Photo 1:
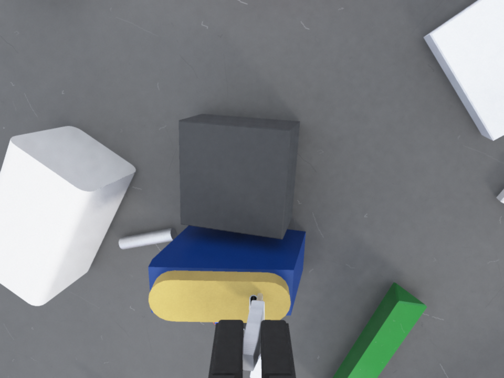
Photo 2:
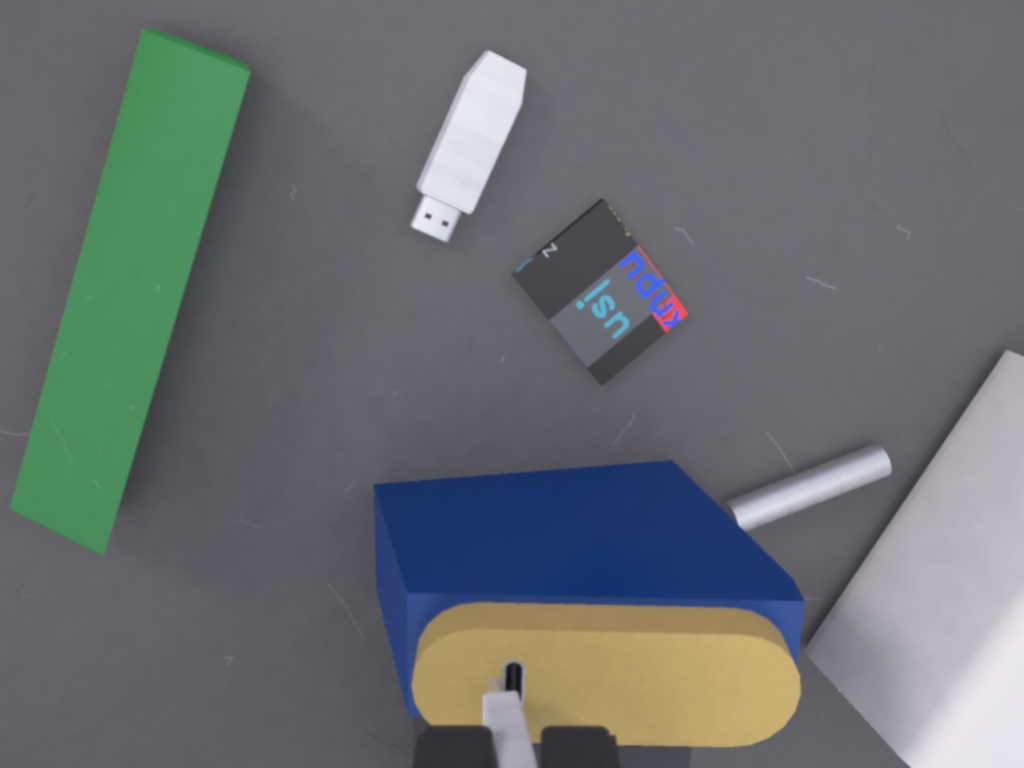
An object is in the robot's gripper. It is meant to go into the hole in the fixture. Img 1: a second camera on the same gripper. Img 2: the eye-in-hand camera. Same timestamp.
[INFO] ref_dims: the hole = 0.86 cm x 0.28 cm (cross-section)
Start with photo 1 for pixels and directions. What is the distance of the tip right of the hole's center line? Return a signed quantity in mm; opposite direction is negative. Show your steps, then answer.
Tip at (260, 300), hole at (253, 303)
Gap along the axis ≈ 0.6 mm
Pushed straight in, it lands at (260, 299)
Its miss has a component of 6.9 px right
Scale that way ≈ 2.2 px/mm
Offset = 6.9 / 2.2 = 3.1 mm
So: 3.1
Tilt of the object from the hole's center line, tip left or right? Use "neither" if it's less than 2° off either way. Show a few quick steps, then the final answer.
Tip at (260, 300)
30 mm back along its center line: (250, 350)
If it were straight, that would be at (261, 345)
The difference has a component of 11.4 px left
At about 2.64 px/mm, that's 11.4 / 2.64 = 4.3 mm
Its back end leans asin(4.3 / 30) = 8° that way, so its tip points right
So: Right
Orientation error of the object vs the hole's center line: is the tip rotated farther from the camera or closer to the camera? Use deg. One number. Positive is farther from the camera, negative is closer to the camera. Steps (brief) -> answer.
Tip at (260, 300)
30 mm back along its center line: (250, 350)
If it were straight, that would be at (261, 345)
The difference has a component of 5.3 px farther from the camera
At about 2.17 px/mm, that's 5.3 / 2.17 = 2.4 mm
Its back end leans asin(2.4 / 30) = 5° that way, so its tip points closer to the camera
So: -5
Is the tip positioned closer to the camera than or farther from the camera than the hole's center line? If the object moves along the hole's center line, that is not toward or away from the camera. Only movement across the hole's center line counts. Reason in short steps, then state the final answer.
Photo 1: tip at (260, 300), hole at (253, 303)
Photo 2: tip at (495, 699), hole at (513, 684)
Let g be the gap along the axis, d the offset away from photo 1's camera, and s the offset to the right in photo 1
s ≈ 3.1 mm
In photo 1 it looks -1.7 mm out along the axis: 0.56 g + 0.83 d - 0.01 s = -1.7
In photo 2 it looks 2.4 mm out along the axis: 0.57 g - 0.82 d + 0.02 s = 2.4
Solving: g = 0.6 mm, d = -2.4 mm
So: Closer
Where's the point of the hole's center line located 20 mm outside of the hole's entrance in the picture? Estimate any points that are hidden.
(253, 332)
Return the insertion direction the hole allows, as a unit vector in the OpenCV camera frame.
[0.01, -0.32, 0.95]
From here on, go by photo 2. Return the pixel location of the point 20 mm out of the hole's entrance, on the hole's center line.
(512, 764)
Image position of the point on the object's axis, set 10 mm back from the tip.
(502, 732)
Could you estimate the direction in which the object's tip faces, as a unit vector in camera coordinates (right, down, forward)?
[-0.14, -0.23, 0.96]
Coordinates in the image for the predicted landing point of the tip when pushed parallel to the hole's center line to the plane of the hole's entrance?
(495, 697)
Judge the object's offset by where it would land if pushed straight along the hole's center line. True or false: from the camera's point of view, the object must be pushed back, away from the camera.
False
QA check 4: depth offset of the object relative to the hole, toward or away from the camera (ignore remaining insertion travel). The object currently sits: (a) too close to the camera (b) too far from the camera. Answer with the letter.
b
